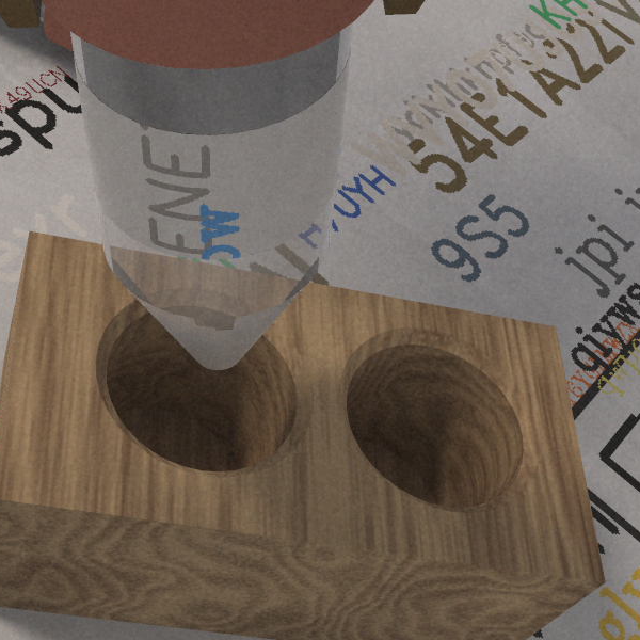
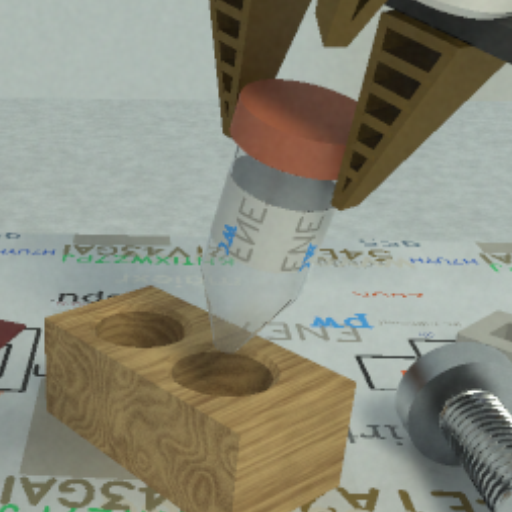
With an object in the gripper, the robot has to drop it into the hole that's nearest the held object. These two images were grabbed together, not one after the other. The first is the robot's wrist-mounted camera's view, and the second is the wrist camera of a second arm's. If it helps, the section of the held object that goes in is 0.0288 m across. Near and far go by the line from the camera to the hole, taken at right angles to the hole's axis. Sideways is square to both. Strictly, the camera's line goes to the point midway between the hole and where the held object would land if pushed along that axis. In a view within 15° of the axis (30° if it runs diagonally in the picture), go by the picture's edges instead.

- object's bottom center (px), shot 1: [218, 350]
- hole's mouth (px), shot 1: [206, 377]
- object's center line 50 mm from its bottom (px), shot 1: [212, 76]
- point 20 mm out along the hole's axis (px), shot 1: [244, 297]
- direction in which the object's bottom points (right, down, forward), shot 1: [0.04, 0.54, 0.84]
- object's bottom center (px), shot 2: [225, 345]
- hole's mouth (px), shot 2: [222, 368]
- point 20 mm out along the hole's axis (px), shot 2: [227, 307]
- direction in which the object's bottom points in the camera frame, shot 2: [-0.15, 0.75, 0.65]
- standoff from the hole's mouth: 8 mm
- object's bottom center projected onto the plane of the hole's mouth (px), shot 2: [223, 368]
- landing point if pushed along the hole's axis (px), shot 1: [204, 379]

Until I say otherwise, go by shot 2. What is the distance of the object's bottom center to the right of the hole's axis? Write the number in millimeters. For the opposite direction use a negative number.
0

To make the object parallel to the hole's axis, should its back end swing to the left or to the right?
left

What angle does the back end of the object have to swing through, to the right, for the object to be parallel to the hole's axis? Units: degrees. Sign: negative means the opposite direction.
-12

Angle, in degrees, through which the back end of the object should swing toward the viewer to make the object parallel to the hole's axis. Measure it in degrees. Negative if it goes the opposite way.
-11

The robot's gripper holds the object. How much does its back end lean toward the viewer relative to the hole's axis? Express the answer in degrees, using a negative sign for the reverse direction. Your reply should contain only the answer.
11

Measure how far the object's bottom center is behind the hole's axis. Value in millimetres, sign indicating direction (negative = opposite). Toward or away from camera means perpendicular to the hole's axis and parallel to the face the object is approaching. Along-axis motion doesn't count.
0
